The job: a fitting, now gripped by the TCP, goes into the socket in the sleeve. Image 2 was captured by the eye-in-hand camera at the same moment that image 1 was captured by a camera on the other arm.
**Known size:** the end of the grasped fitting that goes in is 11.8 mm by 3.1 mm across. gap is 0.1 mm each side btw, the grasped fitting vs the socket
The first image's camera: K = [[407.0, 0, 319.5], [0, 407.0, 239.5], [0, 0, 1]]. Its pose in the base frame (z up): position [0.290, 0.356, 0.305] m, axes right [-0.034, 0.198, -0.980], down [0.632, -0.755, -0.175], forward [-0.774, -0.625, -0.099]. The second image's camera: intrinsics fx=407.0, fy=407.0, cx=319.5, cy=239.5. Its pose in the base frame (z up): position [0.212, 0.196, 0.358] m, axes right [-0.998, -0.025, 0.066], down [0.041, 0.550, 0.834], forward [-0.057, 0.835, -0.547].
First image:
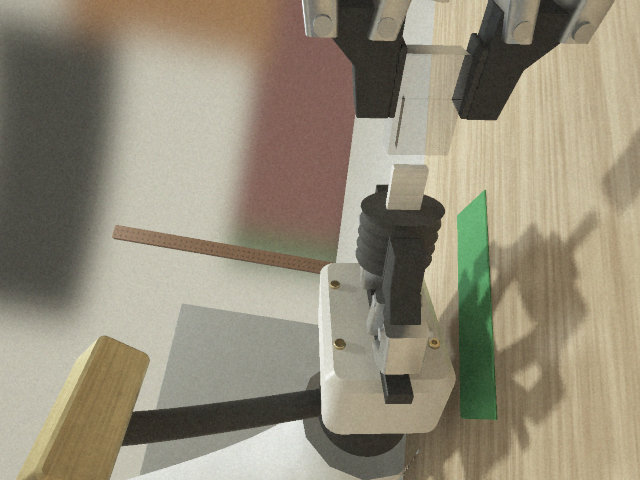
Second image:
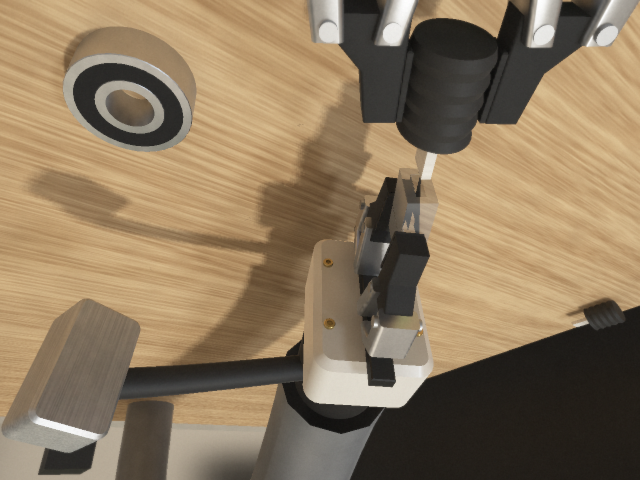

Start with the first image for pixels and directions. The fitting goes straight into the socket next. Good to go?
Yes. It's lined up and straight, so slide it straight in.
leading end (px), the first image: [410, 166]
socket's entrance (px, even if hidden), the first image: [414, 147]
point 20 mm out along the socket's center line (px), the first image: [404, 199]
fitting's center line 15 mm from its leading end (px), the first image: [403, 203]
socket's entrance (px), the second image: [418, 185]
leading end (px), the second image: [422, 169]
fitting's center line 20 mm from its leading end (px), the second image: [435, 114]
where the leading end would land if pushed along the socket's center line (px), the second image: [418, 185]
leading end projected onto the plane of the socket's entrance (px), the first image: [414, 147]
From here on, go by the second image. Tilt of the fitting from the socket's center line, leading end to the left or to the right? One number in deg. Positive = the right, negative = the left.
0
